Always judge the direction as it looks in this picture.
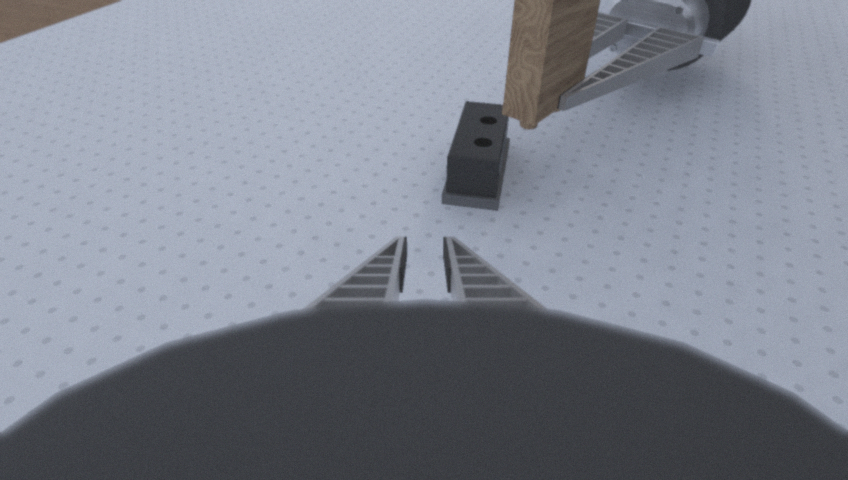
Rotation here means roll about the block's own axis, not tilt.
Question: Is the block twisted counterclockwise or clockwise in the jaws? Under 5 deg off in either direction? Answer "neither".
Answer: neither
